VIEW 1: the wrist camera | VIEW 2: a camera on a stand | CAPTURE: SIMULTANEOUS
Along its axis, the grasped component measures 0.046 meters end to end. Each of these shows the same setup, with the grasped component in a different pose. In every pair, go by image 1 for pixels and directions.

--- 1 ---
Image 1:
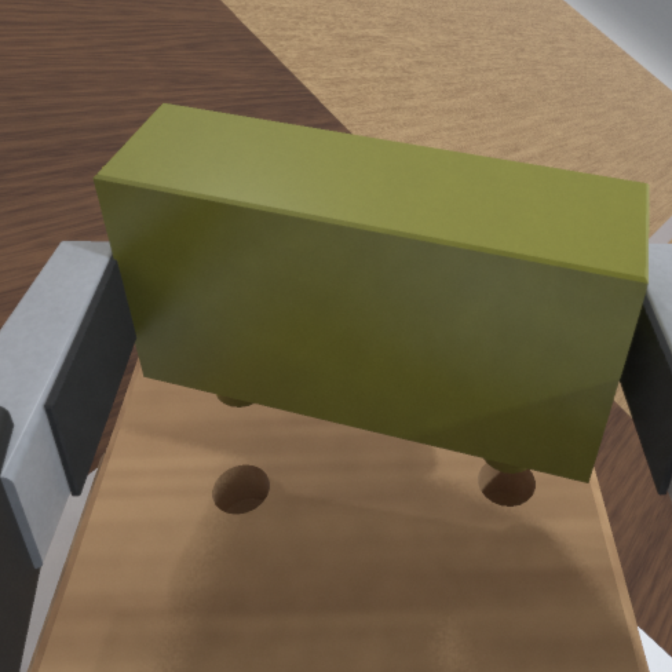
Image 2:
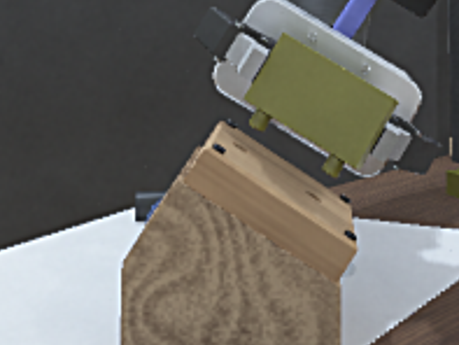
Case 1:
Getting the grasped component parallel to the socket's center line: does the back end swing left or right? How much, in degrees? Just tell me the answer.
left, 2 degrees

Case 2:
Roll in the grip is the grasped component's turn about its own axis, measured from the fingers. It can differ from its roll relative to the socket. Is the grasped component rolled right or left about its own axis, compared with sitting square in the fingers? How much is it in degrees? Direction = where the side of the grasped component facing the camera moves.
left, 16 degrees

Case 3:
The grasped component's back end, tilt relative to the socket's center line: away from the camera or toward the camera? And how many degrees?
toward, 5 degrees

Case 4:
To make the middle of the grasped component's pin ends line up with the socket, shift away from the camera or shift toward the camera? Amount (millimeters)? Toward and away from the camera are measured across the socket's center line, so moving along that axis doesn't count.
toward, 2.7 mm

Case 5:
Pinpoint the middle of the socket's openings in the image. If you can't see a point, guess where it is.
(373, 485)

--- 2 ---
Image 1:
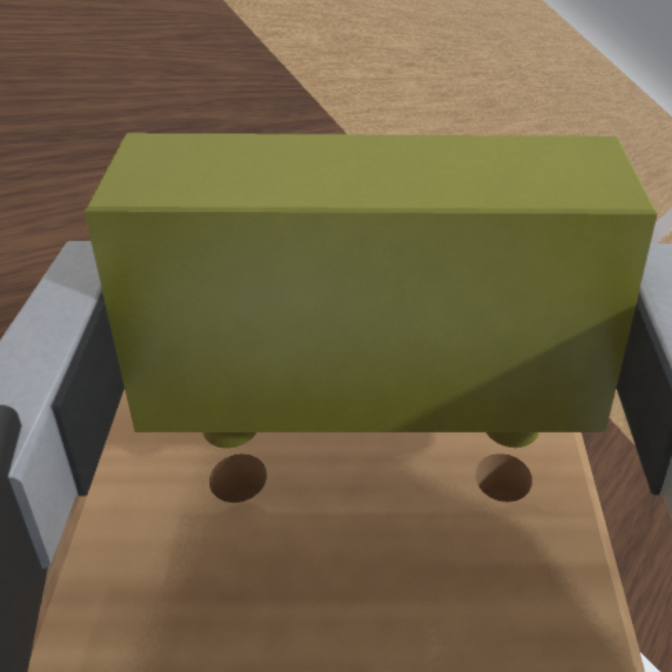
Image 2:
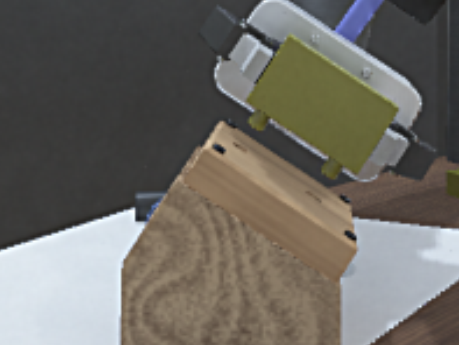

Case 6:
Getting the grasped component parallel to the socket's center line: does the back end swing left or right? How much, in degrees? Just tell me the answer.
0 degrees

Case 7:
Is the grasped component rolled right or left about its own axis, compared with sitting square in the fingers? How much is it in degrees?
0 degrees

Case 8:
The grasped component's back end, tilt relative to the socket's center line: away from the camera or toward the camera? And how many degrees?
0 degrees

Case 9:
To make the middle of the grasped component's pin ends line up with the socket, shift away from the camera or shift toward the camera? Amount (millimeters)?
0.0 mm

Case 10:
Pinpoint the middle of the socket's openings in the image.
(371, 477)

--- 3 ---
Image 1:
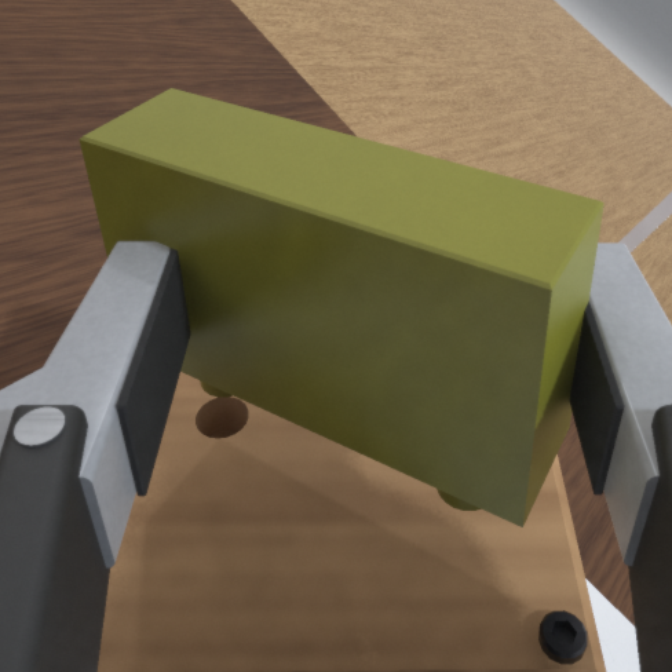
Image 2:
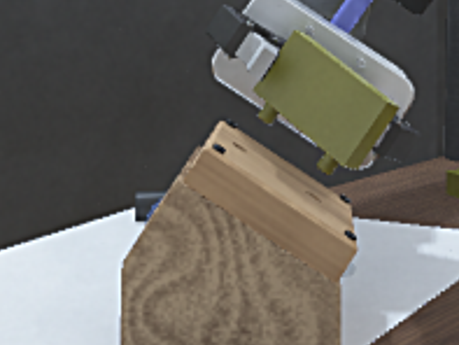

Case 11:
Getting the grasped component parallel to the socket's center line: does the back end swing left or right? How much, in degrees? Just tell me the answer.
right, 1 degree

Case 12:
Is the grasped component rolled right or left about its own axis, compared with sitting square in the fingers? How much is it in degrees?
left, 30 degrees

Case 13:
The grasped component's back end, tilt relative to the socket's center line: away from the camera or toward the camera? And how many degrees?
away, 2 degrees

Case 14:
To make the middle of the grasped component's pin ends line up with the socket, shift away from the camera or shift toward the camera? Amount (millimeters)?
away, 13.2 mm

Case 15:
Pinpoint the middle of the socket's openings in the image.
(344, 416)

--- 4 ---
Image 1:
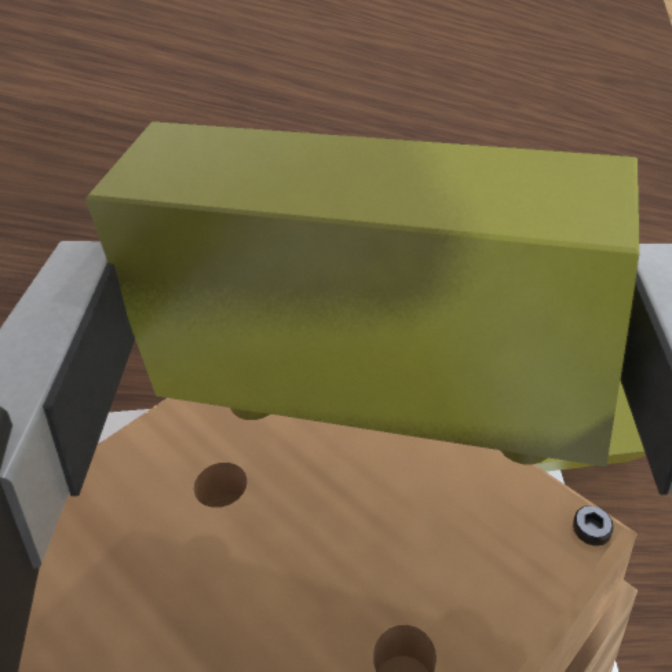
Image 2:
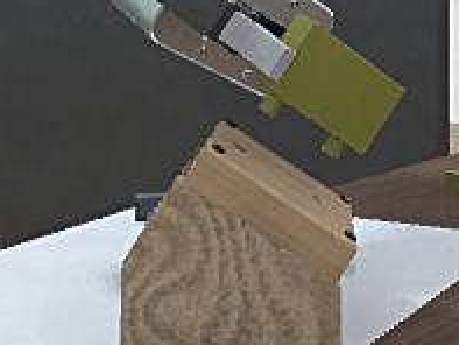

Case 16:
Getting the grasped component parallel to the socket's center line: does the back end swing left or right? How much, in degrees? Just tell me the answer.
right, 5 degrees

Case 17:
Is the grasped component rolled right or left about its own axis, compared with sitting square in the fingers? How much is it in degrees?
left, 14 degrees

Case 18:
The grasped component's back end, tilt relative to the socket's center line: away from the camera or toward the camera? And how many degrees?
toward, 3 degrees

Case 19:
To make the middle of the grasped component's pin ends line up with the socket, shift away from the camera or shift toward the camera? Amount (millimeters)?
toward, 8.4 mm

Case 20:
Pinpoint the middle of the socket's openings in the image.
(304, 562)
